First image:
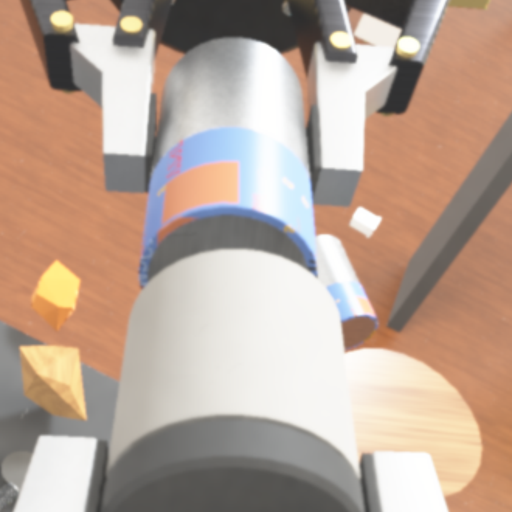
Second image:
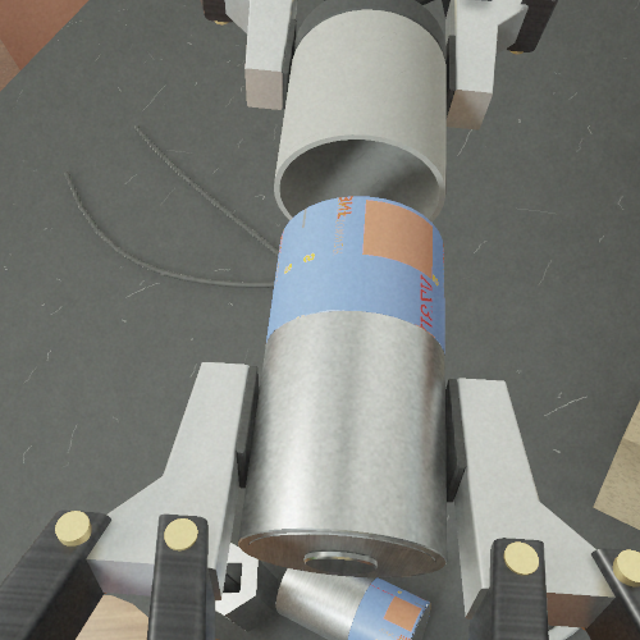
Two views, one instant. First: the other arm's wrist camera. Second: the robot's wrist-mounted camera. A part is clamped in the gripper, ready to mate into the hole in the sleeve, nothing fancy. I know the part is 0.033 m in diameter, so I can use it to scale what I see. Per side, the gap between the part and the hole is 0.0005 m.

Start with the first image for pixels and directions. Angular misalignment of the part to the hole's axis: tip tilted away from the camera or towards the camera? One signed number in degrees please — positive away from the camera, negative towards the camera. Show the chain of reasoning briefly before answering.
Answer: Tip at (227,281)
50 mm back along its center line: (231,132)
If it were straight, that would be at (230,144)
The difference has a component of 11.8 px towards the camera
At about 4.11 px/mm, that's 11.8 / 4.11 = 2.9 mm
Its tail end leans asin(2.9 / 50) = 3° that way, so its tip points away from the camera
Answer: 3
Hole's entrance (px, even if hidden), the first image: (233,336)
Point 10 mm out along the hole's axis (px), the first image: (234,299)
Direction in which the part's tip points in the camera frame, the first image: [-0.04, 0.76, -0.64]
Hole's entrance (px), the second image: (358,196)
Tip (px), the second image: (361,250)
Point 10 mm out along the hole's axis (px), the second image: (355,235)
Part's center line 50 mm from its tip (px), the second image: (345,490)
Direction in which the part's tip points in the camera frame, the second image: [0.09, -0.87, 0.49]
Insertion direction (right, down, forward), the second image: [0.10, -0.90, 0.43]
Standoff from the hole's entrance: 14.2 mm
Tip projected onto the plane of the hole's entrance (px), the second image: (365,194)
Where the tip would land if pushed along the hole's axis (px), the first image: (226,332)
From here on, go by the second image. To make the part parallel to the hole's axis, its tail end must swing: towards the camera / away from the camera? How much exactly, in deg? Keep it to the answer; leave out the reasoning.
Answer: Away, 3 deg
